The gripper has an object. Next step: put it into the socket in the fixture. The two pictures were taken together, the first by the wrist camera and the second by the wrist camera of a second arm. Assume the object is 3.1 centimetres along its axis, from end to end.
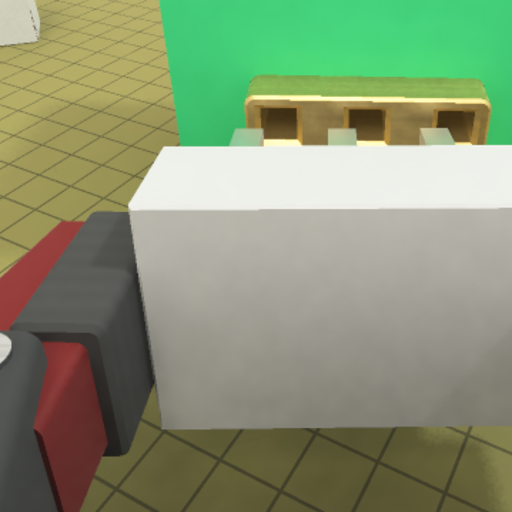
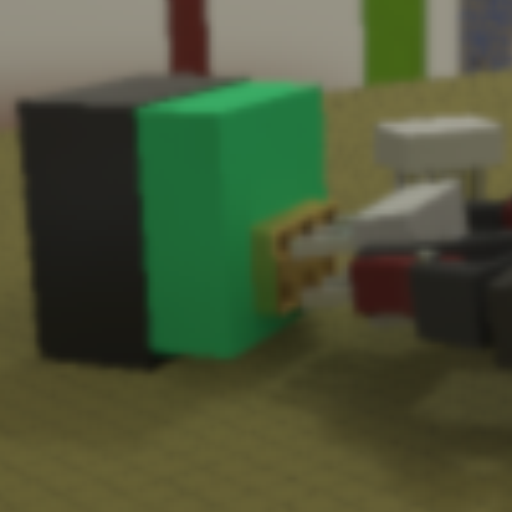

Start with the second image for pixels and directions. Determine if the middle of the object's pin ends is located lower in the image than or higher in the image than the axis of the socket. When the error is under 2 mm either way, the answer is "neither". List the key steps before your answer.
Leading end at [320, 261], socket at [309, 257]
Gap along the axis ≈ 4.6 mm
Pushed straight in, it lands at [303, 260]
Its miss has a component of 3.4 px down in the image
Scale that way ≈ 4.19 px/mm
Offset = 3.4 / 4.19 = 0.8 mm
Final answer: neither

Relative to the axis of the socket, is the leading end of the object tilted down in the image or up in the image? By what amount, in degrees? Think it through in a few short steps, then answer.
Leading end at [320, 261]
10 mm back along its center line: [359, 257]
If it were straight, that would be at [359, 264]
The difference has a component of 7.2 px up in the image
At about 4.26 px/mm, that's 7.2 / 4.26 = 1.7 mm
Its rear end leans asin(1.7 / 10) = 10° that way, so its leading end points down in the image
Final answer: Down, 10 degrees

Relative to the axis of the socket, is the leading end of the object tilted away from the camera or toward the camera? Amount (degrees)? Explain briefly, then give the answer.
If it were straight, the object would be seen about 65° from end-on
It's seen about 65° from end-on
Its rear end leans 65 - 65 = 0°
Final answer: 0 degrees

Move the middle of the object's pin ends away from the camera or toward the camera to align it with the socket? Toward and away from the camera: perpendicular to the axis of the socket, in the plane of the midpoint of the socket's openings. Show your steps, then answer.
The second image: leading end at [320, 261], socket at [309, 257]
The first image: leading end at [341, 182], socket at [365, 165]
Let g be the gap along the axis, d the offset away from the second image's camera, and s the offset downward in the second image
s ≈ 0.8 mm
In the second image it looks 2.7 mm out along the axis: 0.9 g + 0.43 d = 2.7
In the first image it looks -3.3 mm across the axis (right is positive): 0.95 d - 0.32 s = -3.3
Solving: g = 4.5 mm, d = -3.2 mm
Final answer: Away
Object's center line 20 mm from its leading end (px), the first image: [345, 261]
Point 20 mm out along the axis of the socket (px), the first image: [367, 259]
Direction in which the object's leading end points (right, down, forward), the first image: [-0.02, -0.41, 0.91]
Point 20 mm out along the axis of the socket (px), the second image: [386, 263]
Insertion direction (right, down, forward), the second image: [-0.95, -0.07, 0.30]
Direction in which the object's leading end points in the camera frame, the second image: [-0.95, 0.10, 0.30]
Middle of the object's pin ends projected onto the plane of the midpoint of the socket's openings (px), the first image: [342, 164]

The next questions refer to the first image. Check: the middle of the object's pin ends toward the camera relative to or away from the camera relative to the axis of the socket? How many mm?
Toward, 0.1 mm
